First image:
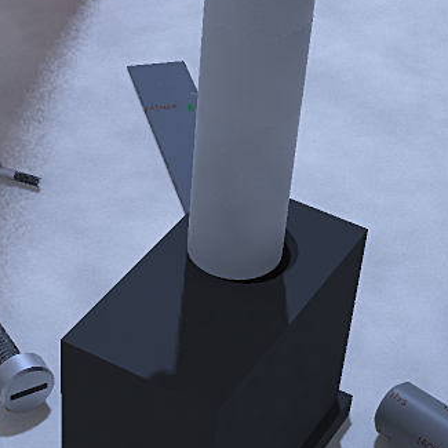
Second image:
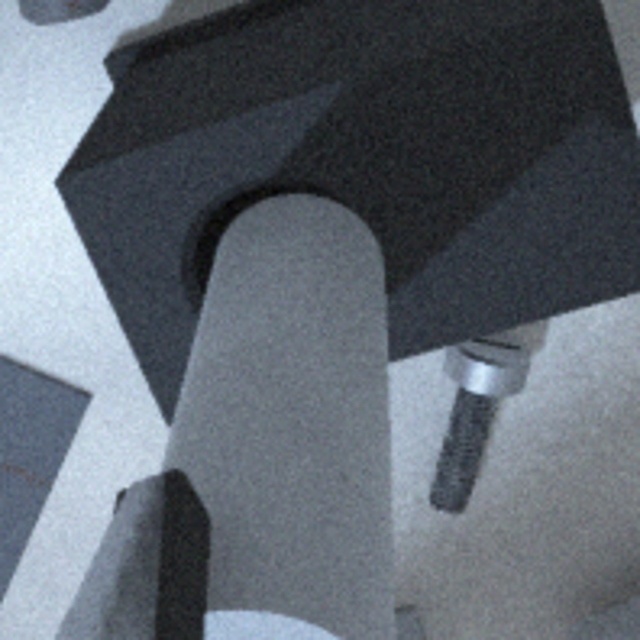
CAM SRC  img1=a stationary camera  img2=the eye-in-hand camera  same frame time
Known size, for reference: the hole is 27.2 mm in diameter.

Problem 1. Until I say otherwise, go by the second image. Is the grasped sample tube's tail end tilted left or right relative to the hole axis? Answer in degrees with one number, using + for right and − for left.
0
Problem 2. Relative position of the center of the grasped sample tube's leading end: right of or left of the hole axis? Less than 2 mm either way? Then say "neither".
Right
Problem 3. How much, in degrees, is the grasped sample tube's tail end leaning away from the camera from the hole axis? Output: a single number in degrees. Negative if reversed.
0
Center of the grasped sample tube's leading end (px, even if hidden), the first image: (234, 251)
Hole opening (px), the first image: (243, 247)
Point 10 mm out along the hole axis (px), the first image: (246, 219)
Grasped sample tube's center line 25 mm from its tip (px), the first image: (241, 179)
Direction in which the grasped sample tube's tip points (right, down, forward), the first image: [-0.05, 0.72, 0.69]
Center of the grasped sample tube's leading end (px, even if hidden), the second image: (299, 271)
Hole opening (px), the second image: (278, 270)
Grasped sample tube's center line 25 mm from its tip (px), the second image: (292, 341)
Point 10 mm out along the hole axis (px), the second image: (274, 296)
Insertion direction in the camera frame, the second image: [0.13, -0.55, 0.83]
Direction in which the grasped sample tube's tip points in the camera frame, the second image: [0.13, -0.55, 0.83]
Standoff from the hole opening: 0.2 mm
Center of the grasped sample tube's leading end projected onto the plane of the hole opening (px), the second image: (299, 270)
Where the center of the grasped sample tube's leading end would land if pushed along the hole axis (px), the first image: (234, 251)
